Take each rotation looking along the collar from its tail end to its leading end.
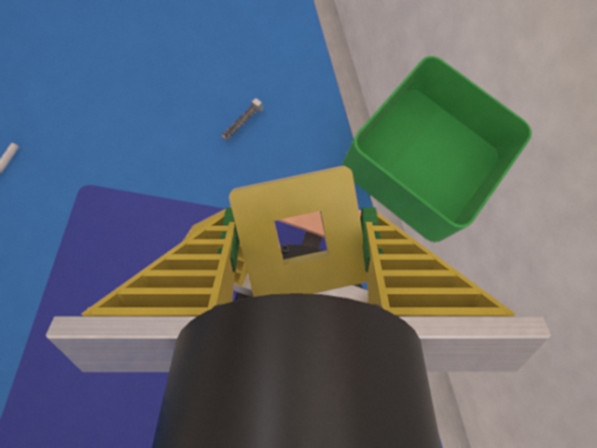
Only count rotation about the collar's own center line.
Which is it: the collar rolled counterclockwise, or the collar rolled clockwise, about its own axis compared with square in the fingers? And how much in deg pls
11.2° counterclockwise
